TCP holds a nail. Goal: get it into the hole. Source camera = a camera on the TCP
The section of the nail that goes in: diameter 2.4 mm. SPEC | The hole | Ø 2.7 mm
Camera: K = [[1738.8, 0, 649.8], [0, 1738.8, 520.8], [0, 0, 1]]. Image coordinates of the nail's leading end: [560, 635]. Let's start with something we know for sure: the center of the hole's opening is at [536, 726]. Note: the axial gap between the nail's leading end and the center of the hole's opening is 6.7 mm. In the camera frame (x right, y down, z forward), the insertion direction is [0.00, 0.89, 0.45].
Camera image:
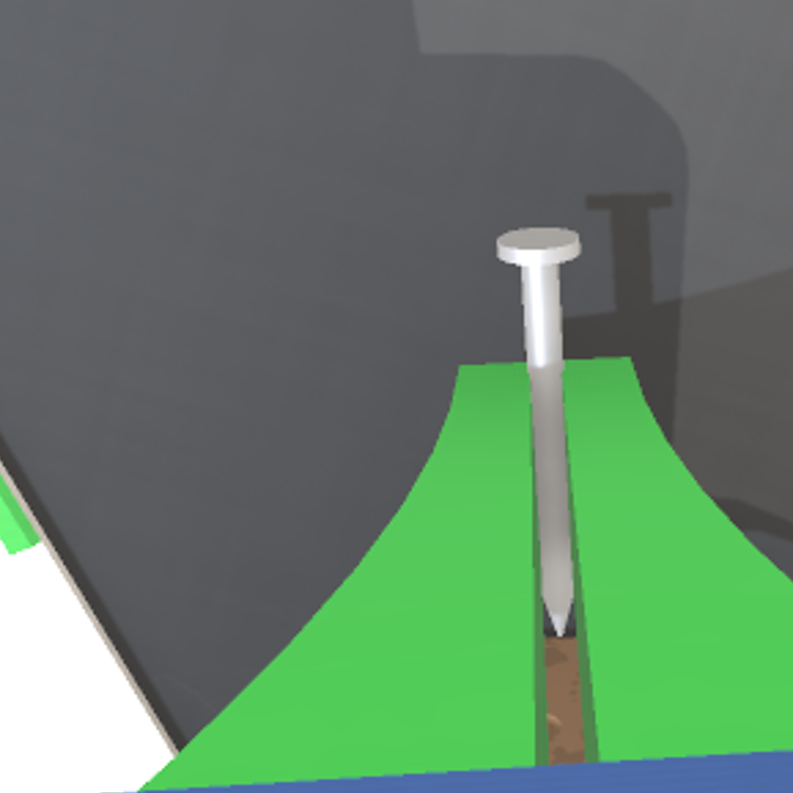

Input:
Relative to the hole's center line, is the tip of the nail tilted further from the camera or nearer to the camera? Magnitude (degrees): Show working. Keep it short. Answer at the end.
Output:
Tip at [560, 635]
20 mm back along its center line: [545, 369]
If it were straight, that would be at [554, 373]
The difference has a component of 3.8 px further from the camera
At about 5.6 px/mm, that's 3.8 / 5.6 = 0.7 mm
Its rear end leans asin(0.7 / 20) = 2° that way, so its tip points nearer to the camera
Final answer: 2 degrees nearer
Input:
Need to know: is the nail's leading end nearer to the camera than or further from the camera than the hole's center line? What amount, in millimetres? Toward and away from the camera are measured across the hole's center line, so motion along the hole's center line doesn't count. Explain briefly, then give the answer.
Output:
Tip at [560, 635], hole at [536, 726]
Gap along the axis ≈ 6.7 mm
Pushed straight in, it lands at [562, 714]
Its miss has a component of 10.6 px further from the camera
Scale that way ≈ 7.59 px/mm
Offset = 10.6 / 7.59 = 1.4 mm
Final answer: 1.4 mm further
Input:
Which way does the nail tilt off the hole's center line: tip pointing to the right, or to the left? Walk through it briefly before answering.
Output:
Tip at [560, 635]
20 mm back along its center line: [545, 369]
If it were straight, that would be at [554, 373]
The difference has a component of 8.3 px to the left
At about 15.15 px/mm, that's 8.3 / 15.15 = 0.5 mm
Its rear end leans asin(0.5 / 20) = 1° that way, so its tip points to the right
Final answer: right
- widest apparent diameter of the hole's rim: 38 px
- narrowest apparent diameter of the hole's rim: 21 px
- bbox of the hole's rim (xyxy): [517, 716, 555, 736]
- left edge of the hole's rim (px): [517, 727]
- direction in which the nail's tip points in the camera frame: [0.03, 0.91, 0.42]
